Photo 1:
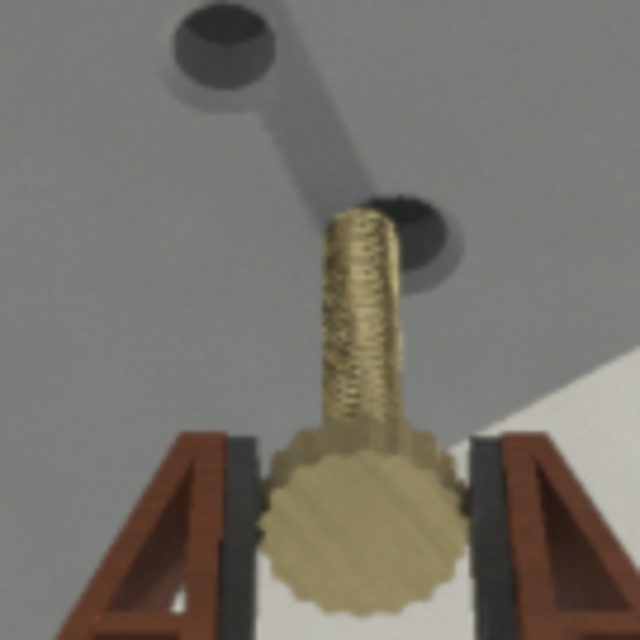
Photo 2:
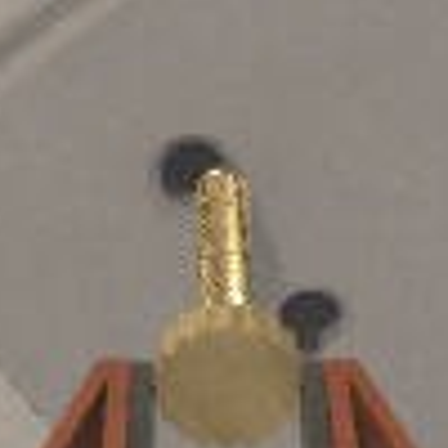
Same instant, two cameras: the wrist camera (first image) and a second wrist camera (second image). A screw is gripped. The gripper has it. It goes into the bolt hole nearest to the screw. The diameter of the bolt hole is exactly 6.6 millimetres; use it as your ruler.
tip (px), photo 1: [359, 238]
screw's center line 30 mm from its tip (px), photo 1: [363, 506]
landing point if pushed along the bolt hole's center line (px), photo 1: [359, 234]
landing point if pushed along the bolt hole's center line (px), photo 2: [222, 188]

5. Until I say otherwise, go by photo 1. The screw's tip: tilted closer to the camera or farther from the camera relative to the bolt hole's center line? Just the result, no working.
farther
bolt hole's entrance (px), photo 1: [398, 245]

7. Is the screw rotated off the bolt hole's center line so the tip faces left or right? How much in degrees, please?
0°
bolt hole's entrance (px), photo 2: [193, 179]
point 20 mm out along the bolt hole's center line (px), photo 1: [405, 449]
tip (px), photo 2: [222, 190]
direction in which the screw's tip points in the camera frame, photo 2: [0.00, -0.58, 0.82]
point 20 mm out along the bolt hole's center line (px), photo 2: [193, 262]

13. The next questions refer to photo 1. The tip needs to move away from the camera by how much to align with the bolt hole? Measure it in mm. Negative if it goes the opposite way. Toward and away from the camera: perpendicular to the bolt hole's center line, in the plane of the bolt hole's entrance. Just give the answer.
1

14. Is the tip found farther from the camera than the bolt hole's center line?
no
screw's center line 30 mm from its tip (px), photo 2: [227, 369]
